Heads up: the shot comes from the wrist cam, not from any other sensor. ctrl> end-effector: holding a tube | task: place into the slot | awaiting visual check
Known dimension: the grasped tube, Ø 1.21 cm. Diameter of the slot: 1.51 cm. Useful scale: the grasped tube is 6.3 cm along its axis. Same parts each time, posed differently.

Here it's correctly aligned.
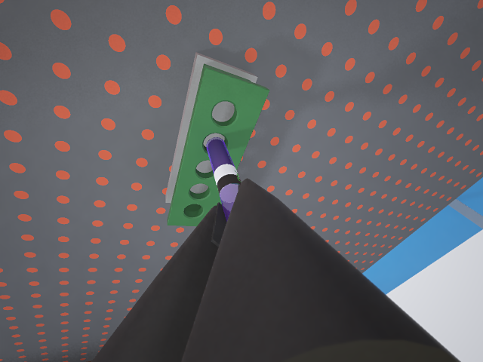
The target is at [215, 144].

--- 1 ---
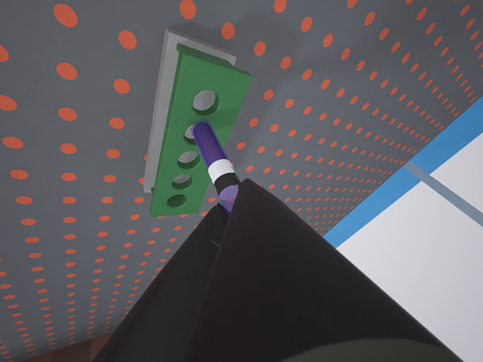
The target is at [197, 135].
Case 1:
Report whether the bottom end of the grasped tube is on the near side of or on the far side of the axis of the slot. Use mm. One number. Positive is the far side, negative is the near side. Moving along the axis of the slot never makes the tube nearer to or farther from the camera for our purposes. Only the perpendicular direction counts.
-6.0

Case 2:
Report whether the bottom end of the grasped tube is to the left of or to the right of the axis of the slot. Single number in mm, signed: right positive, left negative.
3.9

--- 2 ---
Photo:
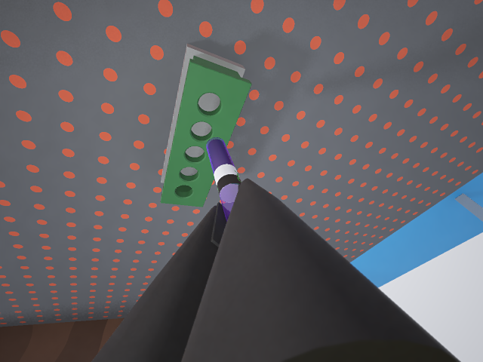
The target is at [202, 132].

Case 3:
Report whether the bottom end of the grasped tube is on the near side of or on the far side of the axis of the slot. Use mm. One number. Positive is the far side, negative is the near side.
-0.7

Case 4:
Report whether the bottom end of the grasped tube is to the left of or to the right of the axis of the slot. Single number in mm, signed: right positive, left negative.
7.5

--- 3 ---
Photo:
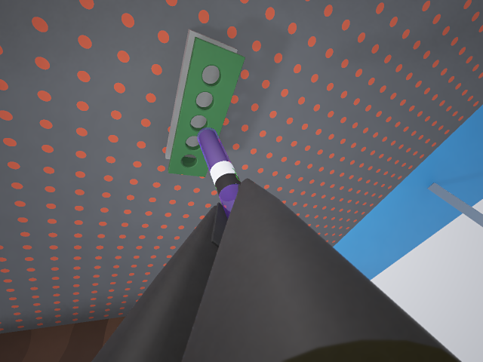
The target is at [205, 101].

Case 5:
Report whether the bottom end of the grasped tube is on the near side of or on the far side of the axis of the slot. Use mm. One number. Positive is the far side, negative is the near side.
-5.3

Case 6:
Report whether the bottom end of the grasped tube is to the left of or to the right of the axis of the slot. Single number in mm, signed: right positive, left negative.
-8.5

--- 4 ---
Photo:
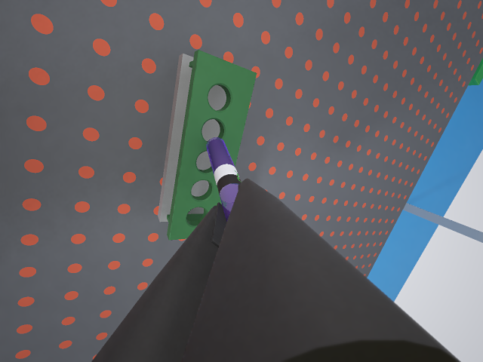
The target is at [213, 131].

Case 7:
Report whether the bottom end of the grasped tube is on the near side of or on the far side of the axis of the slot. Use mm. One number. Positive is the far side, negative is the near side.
4.0

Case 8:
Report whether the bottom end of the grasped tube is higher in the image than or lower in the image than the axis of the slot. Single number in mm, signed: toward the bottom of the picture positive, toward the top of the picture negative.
7.2

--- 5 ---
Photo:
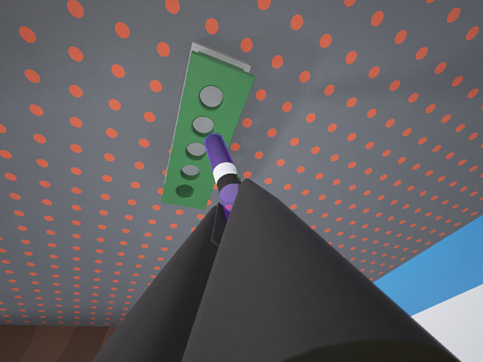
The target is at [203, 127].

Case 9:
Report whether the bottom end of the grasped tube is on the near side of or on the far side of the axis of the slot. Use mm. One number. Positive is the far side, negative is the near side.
0.1

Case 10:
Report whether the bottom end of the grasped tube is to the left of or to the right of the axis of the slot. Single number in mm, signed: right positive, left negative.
6.5

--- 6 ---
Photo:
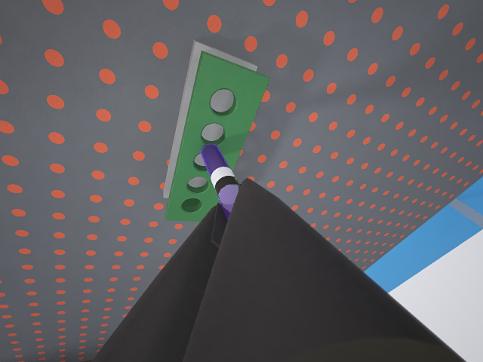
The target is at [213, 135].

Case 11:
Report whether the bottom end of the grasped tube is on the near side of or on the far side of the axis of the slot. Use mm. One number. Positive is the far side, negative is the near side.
9.2

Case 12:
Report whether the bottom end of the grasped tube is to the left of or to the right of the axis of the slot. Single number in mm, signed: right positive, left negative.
-5.6
